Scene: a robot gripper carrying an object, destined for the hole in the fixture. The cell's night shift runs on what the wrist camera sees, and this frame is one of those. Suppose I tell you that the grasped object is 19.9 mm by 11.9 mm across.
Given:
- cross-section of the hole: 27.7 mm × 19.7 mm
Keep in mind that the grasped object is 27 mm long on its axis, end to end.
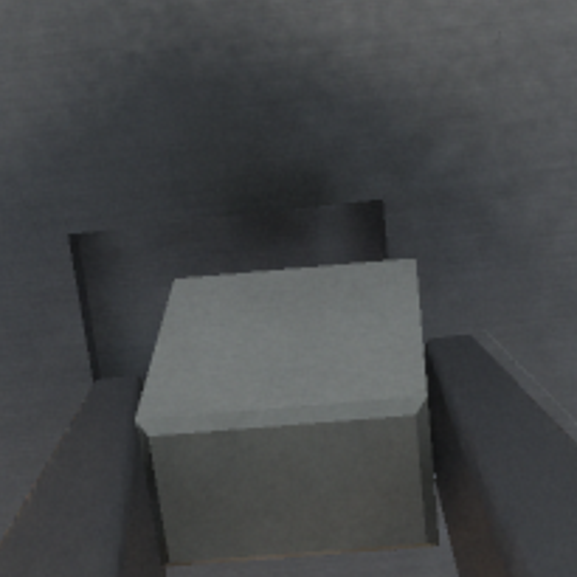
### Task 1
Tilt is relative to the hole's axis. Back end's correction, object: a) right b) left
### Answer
a
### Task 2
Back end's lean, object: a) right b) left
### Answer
b
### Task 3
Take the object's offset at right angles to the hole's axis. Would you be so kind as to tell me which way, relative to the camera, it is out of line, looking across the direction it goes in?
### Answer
Toward the camera
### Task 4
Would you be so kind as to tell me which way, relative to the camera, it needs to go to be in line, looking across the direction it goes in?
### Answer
Away from the camera
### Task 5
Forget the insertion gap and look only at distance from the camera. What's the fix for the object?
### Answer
Move it away from the camera.
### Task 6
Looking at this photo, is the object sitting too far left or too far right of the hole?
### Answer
It's sitting too far right.
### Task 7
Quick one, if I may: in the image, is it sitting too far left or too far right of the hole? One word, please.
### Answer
right
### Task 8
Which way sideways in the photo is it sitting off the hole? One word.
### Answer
right
